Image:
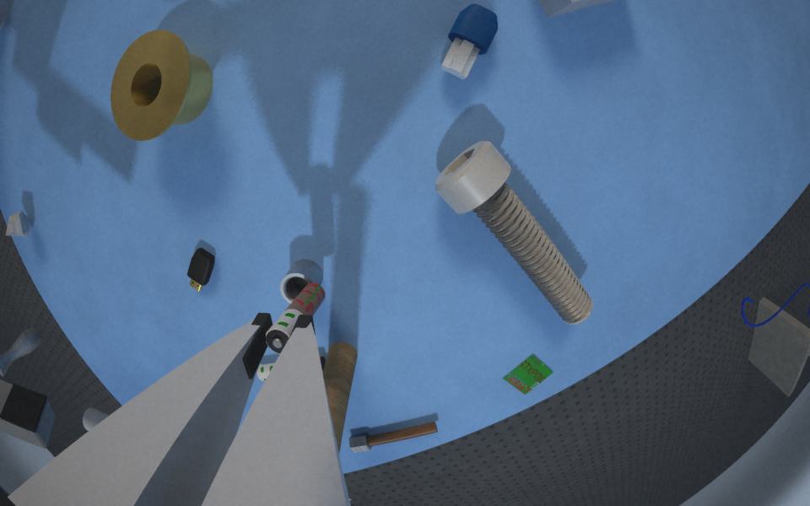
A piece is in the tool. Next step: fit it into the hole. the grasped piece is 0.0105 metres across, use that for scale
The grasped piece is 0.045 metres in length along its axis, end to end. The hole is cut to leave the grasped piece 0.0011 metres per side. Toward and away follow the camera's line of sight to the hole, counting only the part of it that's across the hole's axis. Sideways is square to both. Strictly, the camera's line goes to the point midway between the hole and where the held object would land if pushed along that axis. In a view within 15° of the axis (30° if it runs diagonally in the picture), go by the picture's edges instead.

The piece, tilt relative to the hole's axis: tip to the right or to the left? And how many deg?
right, 6°
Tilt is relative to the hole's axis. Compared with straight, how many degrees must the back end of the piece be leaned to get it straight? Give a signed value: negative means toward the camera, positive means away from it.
+2°
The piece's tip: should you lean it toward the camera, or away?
toward
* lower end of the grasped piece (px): [314, 293]
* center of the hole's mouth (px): [297, 290]
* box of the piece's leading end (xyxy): [304, 283, 325, 303]
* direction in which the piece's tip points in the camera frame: [0.04, -0.27, 0.96]
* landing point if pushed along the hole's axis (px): [316, 290]
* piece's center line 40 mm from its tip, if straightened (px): [291, 345]
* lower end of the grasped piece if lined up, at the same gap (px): [296, 293]
